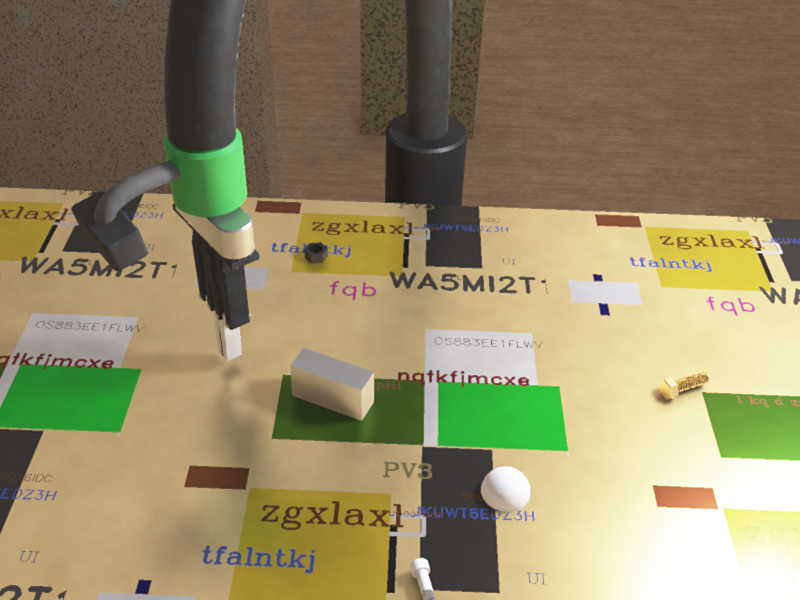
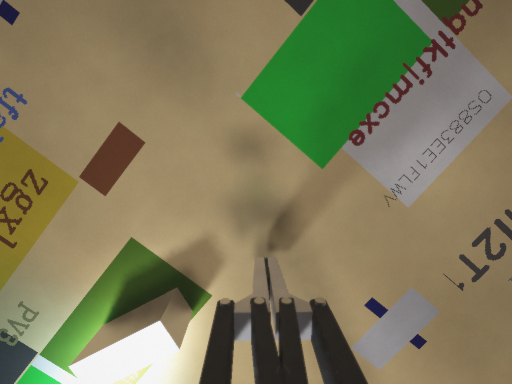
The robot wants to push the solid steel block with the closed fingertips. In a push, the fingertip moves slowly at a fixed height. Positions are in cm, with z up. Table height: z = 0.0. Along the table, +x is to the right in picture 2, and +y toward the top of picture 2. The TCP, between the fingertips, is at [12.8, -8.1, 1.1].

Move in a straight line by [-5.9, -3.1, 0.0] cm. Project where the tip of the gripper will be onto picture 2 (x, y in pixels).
[177, 312]

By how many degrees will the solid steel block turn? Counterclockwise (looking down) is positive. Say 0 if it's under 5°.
0
